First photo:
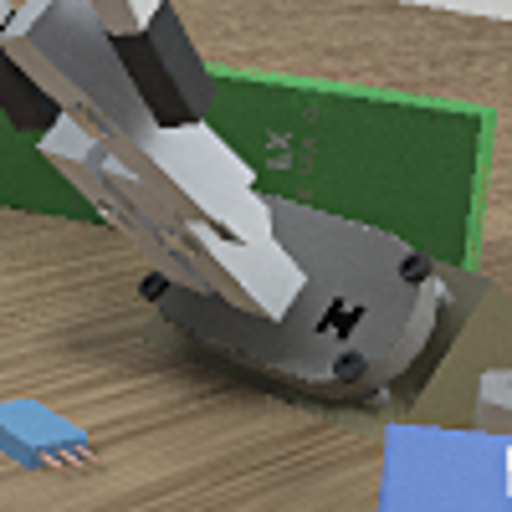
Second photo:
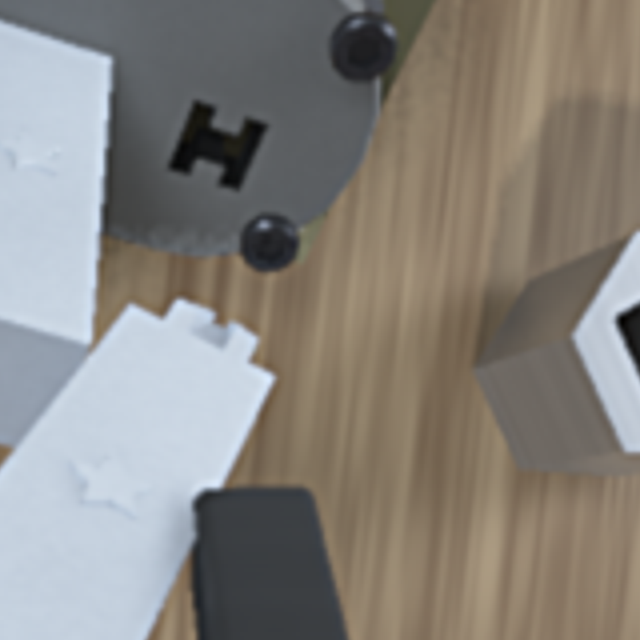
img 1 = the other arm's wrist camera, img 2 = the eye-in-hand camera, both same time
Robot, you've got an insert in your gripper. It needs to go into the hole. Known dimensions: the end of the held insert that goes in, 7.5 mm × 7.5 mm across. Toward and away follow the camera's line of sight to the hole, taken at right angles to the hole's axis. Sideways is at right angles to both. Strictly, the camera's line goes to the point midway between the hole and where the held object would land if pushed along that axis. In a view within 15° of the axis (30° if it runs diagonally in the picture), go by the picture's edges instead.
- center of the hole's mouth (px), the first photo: (340, 319)
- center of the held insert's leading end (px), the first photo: (261, 240)
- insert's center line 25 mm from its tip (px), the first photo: (163, 144)
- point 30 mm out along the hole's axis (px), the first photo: (261, 228)
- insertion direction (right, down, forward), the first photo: [0.45, 0.53, 0.72]
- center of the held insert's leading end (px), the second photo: (215, 332)
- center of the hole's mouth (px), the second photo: (217, 146)
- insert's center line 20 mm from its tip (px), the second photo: (144, 448)
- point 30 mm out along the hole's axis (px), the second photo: (219, 323)
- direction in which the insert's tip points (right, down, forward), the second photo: [0.35, -0.58, 0.73]
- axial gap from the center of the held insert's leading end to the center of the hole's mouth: 28.8 mm
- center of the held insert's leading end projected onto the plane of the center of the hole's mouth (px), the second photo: (214, 162)
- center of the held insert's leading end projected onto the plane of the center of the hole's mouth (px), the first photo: (336, 327)
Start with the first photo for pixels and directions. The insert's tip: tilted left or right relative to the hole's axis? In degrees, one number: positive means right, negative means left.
4
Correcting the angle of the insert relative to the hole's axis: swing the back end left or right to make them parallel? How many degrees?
4° right
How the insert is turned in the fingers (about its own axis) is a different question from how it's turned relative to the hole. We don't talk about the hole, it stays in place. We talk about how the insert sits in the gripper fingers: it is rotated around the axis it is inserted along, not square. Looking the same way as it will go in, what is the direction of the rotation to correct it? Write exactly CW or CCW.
CCW
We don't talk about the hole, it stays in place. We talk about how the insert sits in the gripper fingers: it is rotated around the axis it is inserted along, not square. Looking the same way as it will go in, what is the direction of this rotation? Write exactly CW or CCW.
CW
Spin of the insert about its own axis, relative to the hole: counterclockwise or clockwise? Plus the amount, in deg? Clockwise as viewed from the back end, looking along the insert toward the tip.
0°
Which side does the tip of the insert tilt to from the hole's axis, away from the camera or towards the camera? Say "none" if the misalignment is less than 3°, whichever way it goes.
towards
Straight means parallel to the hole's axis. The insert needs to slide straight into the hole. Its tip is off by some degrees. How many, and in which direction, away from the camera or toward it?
18 degrees, toward the camera.
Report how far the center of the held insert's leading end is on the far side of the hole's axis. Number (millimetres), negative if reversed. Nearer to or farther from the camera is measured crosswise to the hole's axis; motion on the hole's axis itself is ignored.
-1.0
